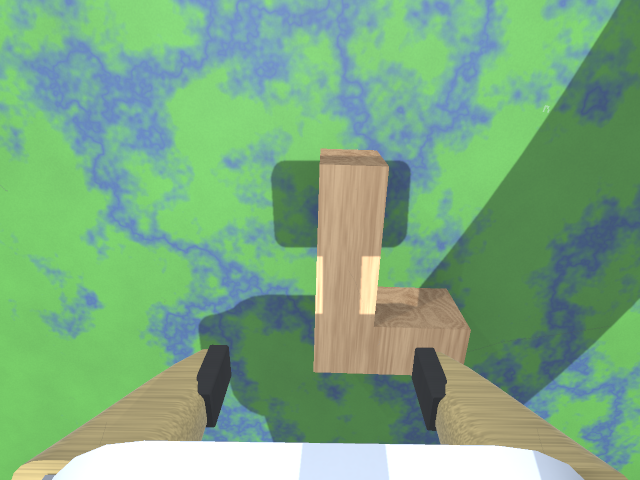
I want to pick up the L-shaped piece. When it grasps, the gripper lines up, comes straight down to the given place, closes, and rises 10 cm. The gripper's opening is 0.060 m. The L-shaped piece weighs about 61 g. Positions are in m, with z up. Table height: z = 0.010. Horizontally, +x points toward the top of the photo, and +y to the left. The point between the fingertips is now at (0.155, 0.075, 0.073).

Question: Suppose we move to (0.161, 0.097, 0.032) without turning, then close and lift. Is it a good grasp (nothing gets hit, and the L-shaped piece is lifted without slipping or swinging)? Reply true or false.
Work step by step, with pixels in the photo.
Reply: Open fingertips: (198, 285) and (341, 287)
Their height above the table: 0.022 m
Way in: a finger hits the L-shaped piece at (344, 314).
Answer: false
